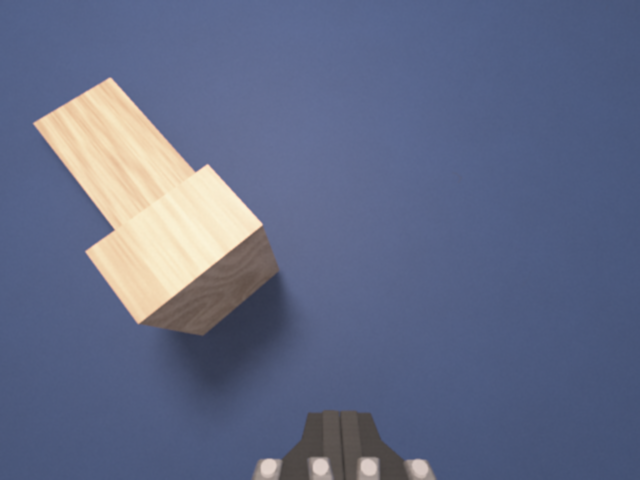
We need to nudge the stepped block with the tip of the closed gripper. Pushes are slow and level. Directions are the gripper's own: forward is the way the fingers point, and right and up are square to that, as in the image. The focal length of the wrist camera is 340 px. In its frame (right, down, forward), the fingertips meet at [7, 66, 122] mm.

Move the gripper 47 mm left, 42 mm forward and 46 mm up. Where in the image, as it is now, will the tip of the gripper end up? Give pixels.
[223, 255]

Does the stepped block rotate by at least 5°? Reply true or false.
false
